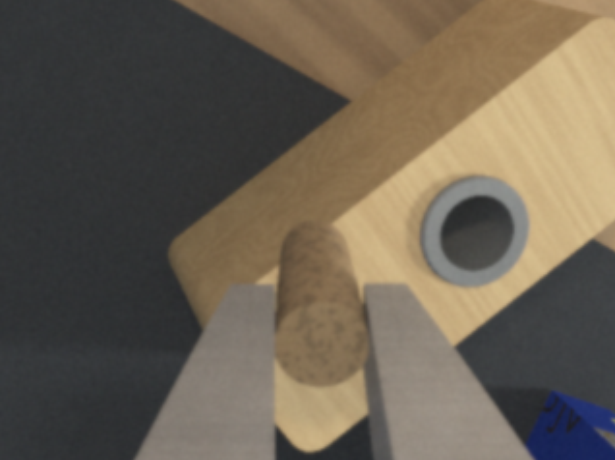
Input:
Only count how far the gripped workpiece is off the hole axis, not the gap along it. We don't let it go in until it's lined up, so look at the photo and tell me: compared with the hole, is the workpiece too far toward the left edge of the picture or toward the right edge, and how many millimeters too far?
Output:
Toward the left edge, 28.1 mm
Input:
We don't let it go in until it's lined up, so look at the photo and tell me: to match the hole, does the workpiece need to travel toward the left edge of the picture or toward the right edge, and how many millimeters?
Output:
Toward the right edge, 28.1 mm
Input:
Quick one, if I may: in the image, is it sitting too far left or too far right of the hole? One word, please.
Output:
left
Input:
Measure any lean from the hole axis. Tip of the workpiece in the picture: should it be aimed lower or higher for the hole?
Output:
lower
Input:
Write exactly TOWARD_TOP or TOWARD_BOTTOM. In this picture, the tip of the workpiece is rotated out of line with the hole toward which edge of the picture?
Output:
TOWARD_TOP
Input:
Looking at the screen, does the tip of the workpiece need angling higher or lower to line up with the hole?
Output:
Lower
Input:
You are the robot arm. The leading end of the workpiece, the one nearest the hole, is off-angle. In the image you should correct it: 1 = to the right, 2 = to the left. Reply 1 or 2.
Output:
2
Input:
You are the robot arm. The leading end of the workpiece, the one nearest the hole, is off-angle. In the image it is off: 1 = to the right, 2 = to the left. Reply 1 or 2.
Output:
1
